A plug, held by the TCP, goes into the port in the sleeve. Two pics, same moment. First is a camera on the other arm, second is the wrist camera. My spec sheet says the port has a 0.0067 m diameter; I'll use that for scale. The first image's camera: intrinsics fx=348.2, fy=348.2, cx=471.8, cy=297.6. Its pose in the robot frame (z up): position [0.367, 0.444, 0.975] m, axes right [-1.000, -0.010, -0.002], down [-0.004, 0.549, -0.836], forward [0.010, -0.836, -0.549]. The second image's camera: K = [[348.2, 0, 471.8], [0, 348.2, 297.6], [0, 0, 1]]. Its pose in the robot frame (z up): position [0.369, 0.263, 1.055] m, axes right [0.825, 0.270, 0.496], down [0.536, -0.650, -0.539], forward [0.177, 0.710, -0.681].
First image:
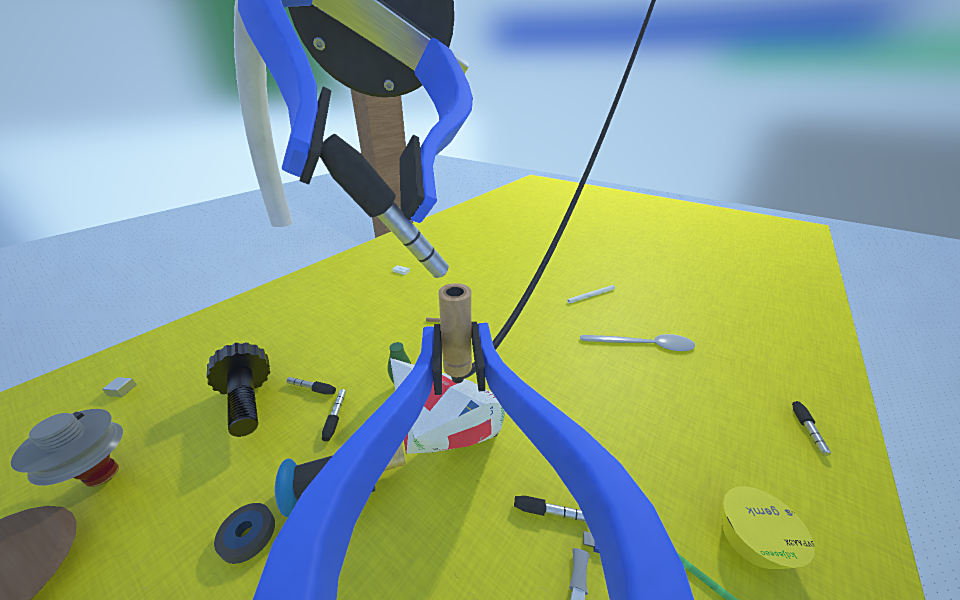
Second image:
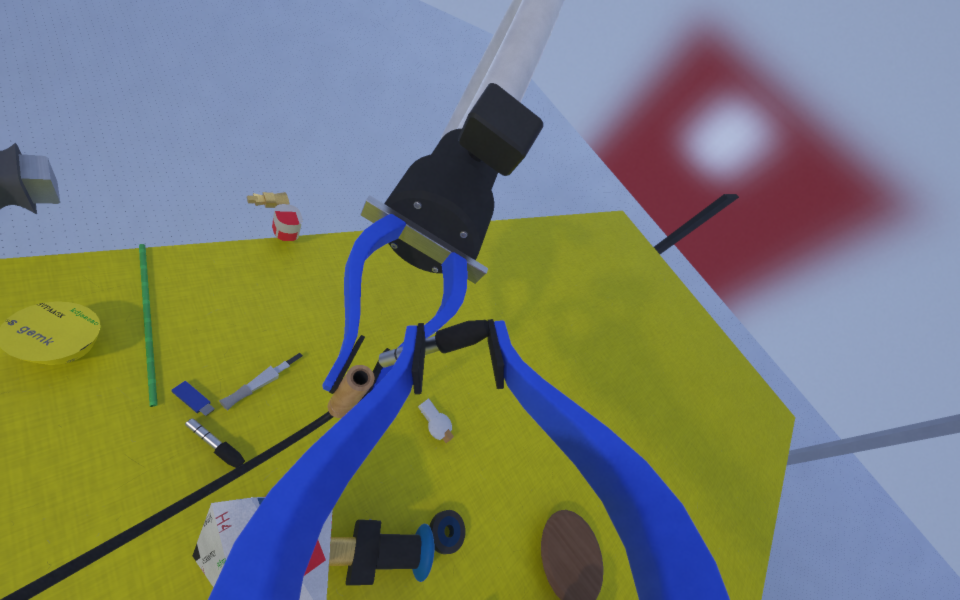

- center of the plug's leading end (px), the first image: [442, 272]
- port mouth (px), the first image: [454, 291]
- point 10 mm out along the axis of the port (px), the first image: [454, 267]
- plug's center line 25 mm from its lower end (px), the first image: [393, 218]
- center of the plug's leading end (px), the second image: [381, 360]
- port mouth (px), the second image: [360, 377]
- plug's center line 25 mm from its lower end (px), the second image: [430, 345]
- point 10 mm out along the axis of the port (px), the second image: [367, 368]
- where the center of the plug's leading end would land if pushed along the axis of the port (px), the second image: [373, 371]
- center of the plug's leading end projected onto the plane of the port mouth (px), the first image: [444, 300]
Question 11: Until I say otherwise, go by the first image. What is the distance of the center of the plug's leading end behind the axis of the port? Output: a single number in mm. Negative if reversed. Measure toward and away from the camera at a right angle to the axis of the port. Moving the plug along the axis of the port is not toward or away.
-5.4
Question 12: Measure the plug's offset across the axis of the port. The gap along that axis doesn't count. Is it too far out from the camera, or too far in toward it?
Too far in toward the camera, 5.4 mm.
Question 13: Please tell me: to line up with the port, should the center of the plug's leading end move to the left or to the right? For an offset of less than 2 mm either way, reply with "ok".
right
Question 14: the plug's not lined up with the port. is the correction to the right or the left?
to the right
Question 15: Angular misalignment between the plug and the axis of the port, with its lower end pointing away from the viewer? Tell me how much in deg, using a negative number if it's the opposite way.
+11
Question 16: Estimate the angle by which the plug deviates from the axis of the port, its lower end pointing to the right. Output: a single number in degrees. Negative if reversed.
+32
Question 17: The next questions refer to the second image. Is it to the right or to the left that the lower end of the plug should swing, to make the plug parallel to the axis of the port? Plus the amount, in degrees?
right, 33°
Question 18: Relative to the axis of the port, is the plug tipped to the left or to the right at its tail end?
right
